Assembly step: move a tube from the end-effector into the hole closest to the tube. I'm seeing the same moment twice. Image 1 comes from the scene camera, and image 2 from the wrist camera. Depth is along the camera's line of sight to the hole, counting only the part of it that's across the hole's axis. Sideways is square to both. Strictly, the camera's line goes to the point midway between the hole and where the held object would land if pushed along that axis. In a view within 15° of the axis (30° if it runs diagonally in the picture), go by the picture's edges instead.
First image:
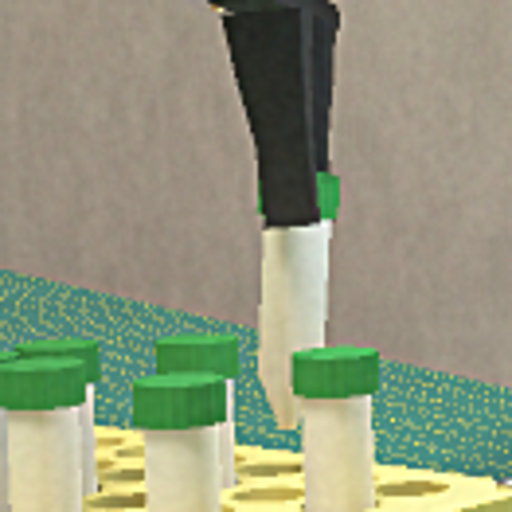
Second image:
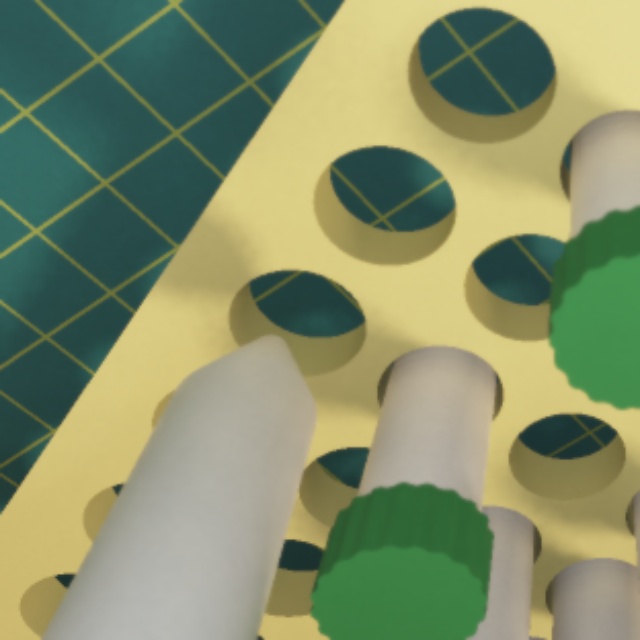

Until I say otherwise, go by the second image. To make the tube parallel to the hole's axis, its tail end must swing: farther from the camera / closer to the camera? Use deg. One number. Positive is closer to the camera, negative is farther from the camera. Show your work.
If it were straight, the tube would be seen about 41° from end-on
It's seen about 34° from end-on
Its tail end leans 41 - 34 = 7° closer to the camera, so its leading end points farther from the camera
Final answer: -7

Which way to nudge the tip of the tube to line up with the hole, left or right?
right

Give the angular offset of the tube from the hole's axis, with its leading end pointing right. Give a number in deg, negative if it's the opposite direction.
-2

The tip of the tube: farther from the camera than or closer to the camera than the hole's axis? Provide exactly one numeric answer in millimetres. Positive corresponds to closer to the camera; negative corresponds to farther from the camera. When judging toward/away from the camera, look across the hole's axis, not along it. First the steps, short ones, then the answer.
The second image: leading end at (271, 348), hole at (298, 324)
The first image: leading end at (287, 428), hole at (273, 469)
Let g be the gap along the axis, d the offset away from the second image's camera, and s the offset to the right in the second image
s ≈ -1.7 mm
In the second image it looks 3.4 mm out along the axis: 0.64 g + 0.77 d + 0.01 s = 3.4
In the first image it looks 8.7 mm out along the axis: 0.98 g + 0.11 d - 0.14 s = 8.7
Solving: g = 9.0 mm, d = -3.0 mm
Final answer: 3.0
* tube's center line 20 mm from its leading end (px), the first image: (291, 339)
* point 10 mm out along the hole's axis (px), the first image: (271, 424)
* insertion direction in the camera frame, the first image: [0.03, 1.00, 0.09]
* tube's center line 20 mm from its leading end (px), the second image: (223, 466)
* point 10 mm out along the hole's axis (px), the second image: (274, 378)
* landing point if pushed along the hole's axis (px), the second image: (293, 301)
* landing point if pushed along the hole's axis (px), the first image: (289, 468)

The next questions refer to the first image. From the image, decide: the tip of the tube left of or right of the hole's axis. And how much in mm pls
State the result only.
3.5 mm right
